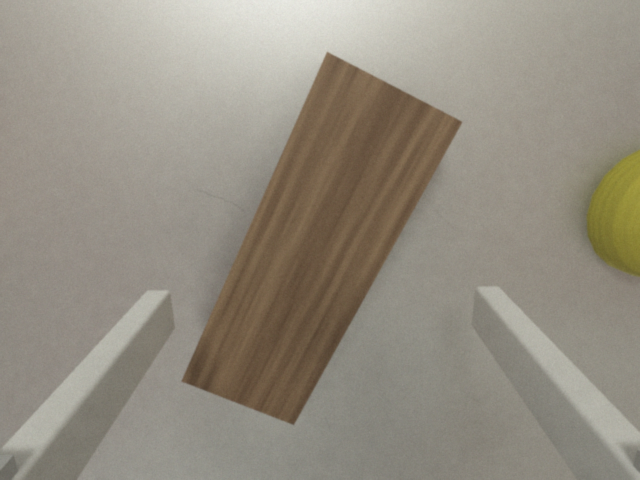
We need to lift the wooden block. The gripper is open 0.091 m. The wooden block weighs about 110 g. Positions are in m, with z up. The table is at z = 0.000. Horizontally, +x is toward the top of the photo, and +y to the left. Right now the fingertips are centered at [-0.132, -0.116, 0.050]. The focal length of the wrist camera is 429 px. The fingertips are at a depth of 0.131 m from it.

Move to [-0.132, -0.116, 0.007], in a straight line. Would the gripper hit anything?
No

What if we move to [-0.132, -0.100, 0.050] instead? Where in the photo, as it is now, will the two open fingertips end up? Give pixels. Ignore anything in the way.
[122, 308] and [419, 304]

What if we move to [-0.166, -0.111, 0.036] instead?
[182, 376] and [435, 373]

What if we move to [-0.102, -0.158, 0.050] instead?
[311, 212] and [631, 208]

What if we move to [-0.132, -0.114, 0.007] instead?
[203, 259] and [430, 257]

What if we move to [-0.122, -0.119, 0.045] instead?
[184, 272] and [478, 269]
